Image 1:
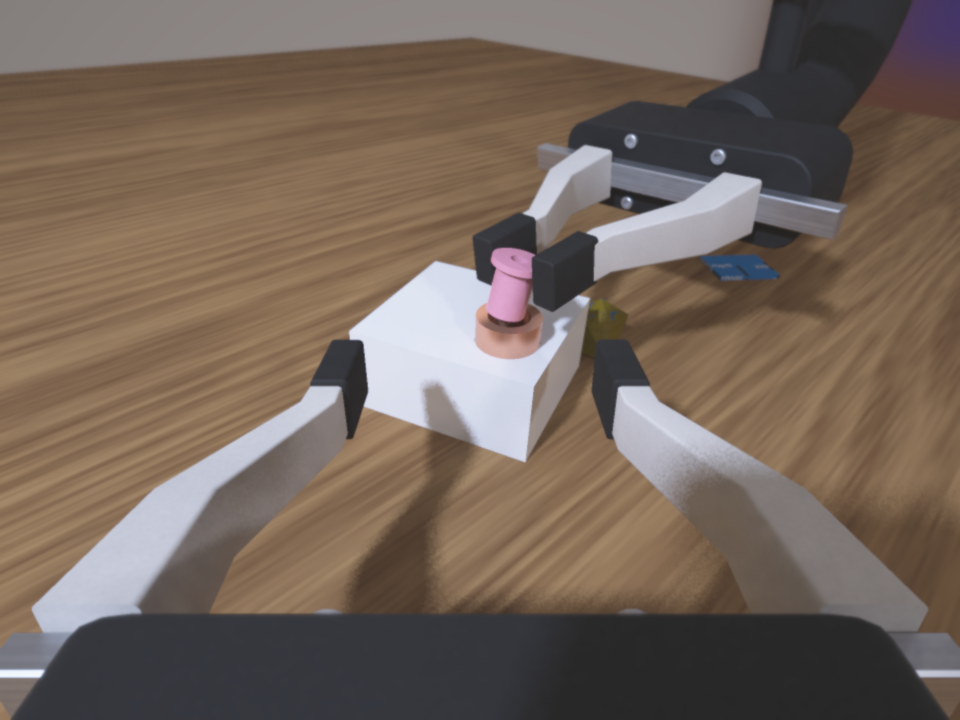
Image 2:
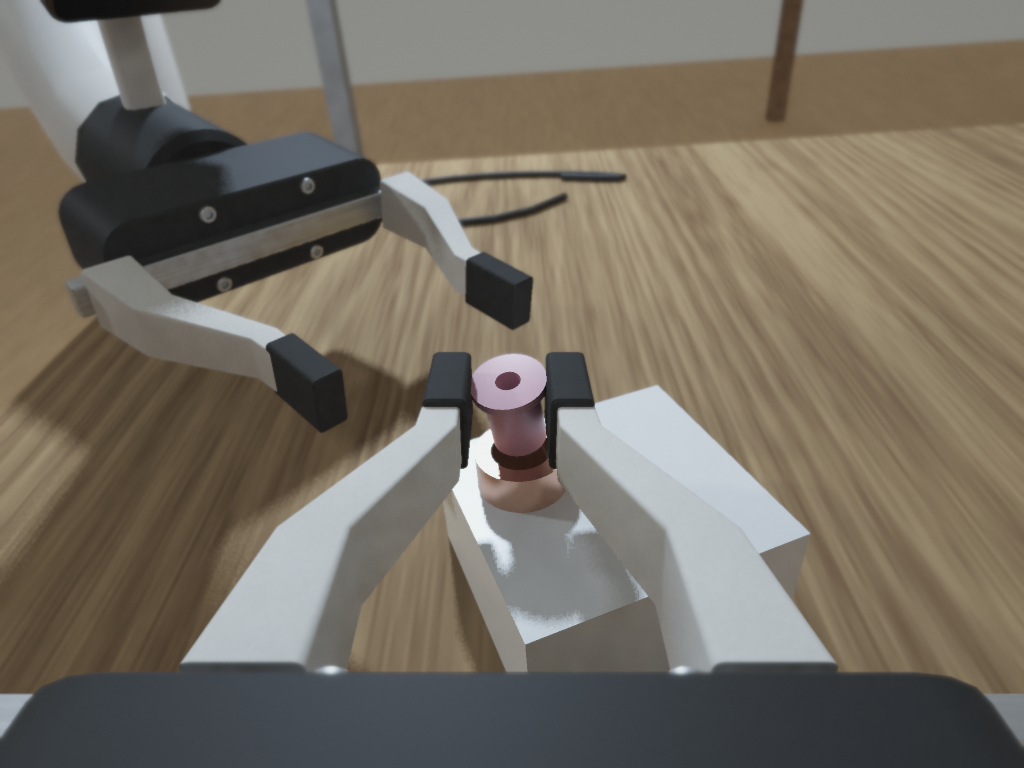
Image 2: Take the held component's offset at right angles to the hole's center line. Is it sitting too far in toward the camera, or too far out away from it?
Too far out away from it

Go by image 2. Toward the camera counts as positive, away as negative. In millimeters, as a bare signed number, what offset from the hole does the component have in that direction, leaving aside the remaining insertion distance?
-2

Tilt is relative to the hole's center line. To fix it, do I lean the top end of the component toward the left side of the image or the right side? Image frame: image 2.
Right side

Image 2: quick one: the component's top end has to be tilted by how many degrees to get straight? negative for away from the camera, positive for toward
-10°
